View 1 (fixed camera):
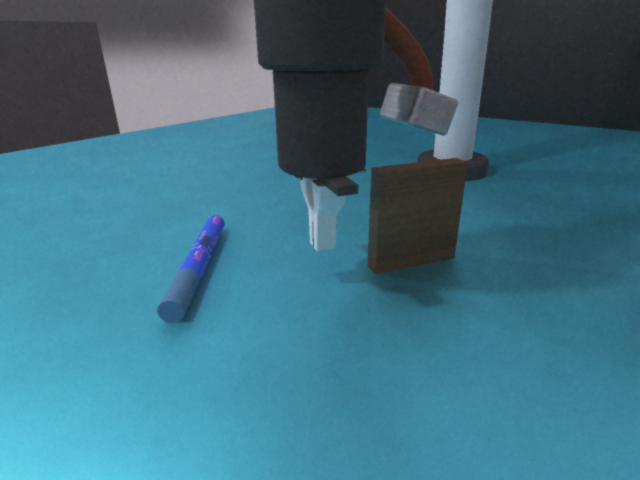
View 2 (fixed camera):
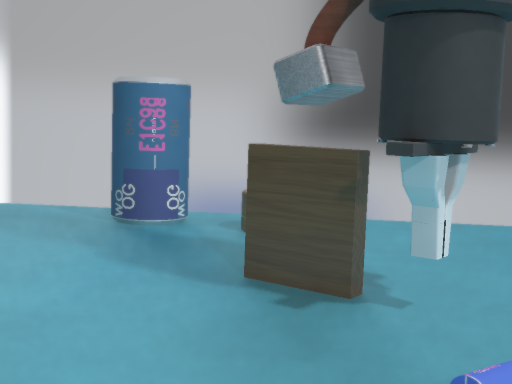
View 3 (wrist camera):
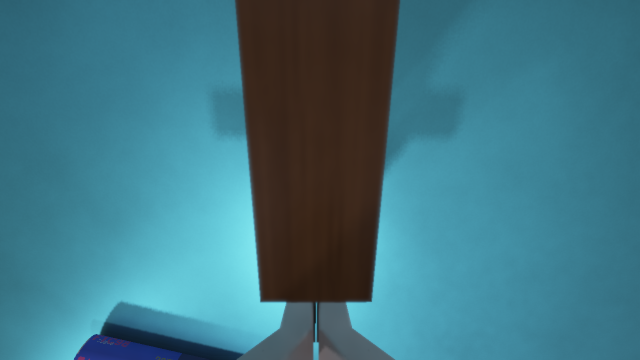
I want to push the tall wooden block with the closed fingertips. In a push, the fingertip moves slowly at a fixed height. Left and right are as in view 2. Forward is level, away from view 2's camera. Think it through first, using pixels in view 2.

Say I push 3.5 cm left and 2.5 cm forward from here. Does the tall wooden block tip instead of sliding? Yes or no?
Center of mass: (303, 216)
Path: (429, 255) to (352, 243)
The push is 2.8 cm up, and the edge of the base is 3.5 cm past the center of mass.
Tipping takes table friction over about 1.2, and most tables have less.
Answer: No
